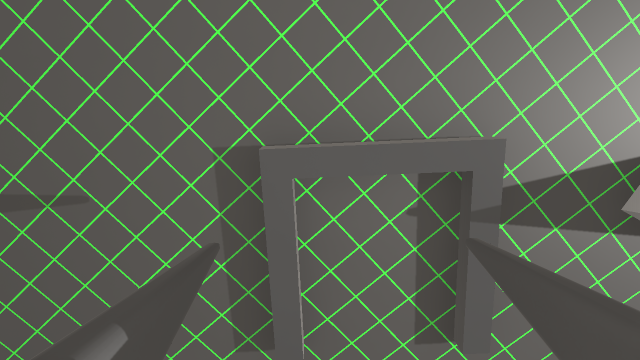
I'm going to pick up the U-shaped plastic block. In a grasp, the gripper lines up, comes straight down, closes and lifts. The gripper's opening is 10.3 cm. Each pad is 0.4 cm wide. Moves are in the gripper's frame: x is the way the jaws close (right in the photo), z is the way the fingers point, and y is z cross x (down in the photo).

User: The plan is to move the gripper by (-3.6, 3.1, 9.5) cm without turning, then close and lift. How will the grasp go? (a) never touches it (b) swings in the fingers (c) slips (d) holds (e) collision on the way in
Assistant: d

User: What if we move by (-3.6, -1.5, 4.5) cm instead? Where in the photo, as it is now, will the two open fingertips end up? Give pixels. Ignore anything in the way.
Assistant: (174, 186) and (365, 183)

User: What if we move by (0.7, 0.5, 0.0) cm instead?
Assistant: (237, 257) and (481, 252)

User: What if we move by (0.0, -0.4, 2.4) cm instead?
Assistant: (232, 219) and (445, 215)

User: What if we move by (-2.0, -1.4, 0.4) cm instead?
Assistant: (172, 213) and (417, 208)
